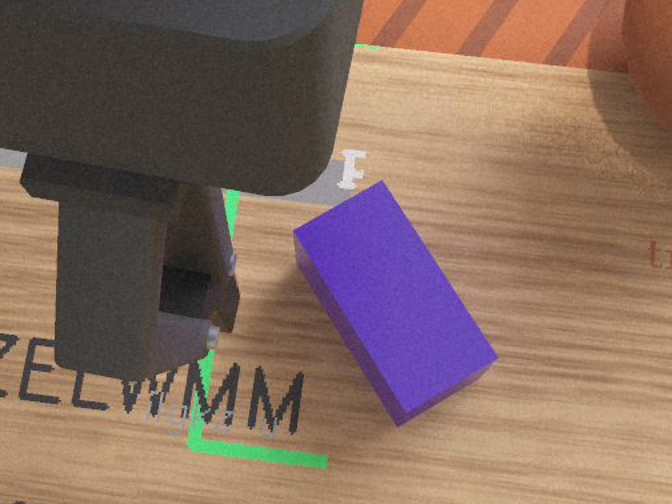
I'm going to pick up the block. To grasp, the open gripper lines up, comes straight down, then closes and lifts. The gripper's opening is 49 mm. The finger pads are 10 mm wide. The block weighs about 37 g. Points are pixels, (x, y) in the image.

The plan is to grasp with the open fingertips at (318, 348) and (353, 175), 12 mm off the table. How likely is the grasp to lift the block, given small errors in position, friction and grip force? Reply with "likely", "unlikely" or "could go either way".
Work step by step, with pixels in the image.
Way in: clear.
The fingers overlap it by 16 mm from their tips.
They meet a corner or a slope.
That's too steep for friction to hold.
Answer: unlikely
